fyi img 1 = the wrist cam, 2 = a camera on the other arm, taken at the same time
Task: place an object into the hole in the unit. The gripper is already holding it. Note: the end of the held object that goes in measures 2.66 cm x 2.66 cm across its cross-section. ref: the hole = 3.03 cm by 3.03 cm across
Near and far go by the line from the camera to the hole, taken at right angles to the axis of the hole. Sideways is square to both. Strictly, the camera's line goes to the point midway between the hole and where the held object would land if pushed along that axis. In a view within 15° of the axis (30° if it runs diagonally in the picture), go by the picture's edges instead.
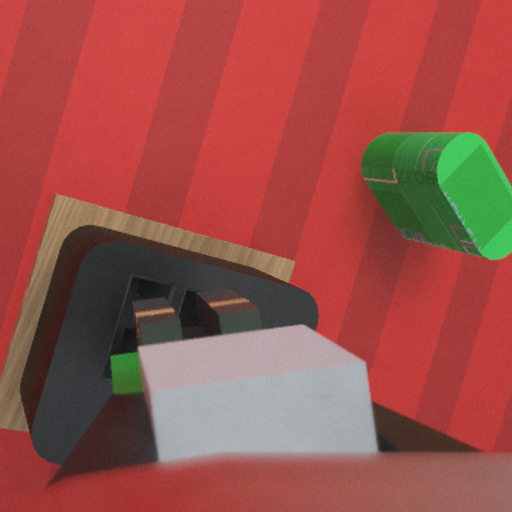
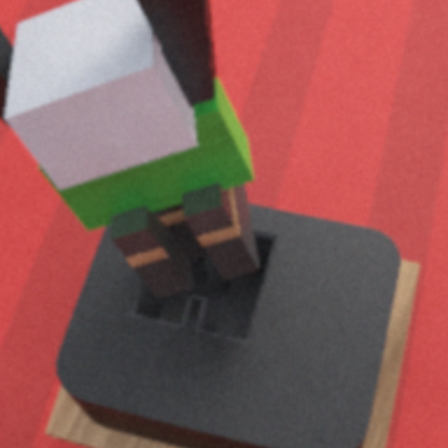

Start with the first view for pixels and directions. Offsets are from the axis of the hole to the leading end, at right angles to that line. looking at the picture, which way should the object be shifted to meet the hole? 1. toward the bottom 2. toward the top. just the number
1
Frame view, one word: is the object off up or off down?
up
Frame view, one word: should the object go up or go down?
down
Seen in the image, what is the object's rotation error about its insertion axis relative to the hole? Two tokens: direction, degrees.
anticlockwise 24
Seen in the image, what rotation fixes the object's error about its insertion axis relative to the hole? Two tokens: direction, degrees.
clockwise 24
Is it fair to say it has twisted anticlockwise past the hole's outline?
Yes
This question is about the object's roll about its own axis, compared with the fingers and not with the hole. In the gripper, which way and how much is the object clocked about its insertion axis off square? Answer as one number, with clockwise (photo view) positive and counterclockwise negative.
-8°
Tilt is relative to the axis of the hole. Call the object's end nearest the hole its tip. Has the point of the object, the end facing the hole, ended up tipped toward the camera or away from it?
Away from it
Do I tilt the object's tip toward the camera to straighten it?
Yes.
